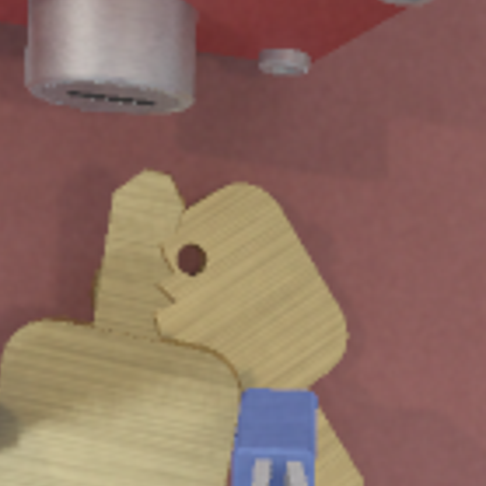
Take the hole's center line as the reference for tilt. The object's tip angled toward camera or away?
toward

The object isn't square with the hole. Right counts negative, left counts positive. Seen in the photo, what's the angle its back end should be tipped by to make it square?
-7°

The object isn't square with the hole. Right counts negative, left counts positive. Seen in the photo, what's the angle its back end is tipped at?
7°

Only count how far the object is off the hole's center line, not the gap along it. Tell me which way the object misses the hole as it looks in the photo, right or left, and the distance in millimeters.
Right, 5.3 millimeters

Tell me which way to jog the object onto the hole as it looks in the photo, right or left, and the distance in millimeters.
Left, 5.3 millimeters

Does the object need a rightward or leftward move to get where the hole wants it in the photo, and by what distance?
Leftward, 5.3 mm
